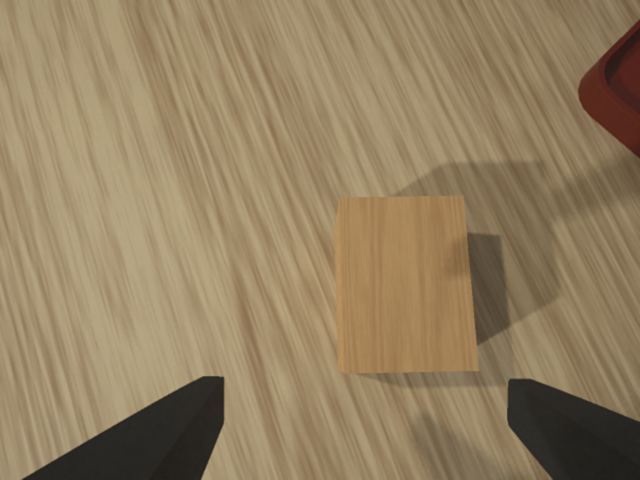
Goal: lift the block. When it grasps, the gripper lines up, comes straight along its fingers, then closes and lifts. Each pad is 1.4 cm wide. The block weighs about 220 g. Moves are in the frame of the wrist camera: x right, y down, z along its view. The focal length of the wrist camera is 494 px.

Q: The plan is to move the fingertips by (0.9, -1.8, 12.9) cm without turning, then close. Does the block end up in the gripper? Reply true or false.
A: false

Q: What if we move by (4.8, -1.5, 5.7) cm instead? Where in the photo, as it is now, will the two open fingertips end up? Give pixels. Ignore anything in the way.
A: (370, 316) and (572, 318)

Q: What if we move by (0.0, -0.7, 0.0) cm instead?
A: (224, 373) and (507, 375)

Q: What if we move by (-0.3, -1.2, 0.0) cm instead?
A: (213, 356) and (496, 359)

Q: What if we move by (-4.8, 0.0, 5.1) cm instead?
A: (127, 356) and (335, 358)

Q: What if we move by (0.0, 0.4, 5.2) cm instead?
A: (250, 367) and (456, 368)

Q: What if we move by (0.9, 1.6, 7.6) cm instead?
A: (279, 380) and (463, 381)
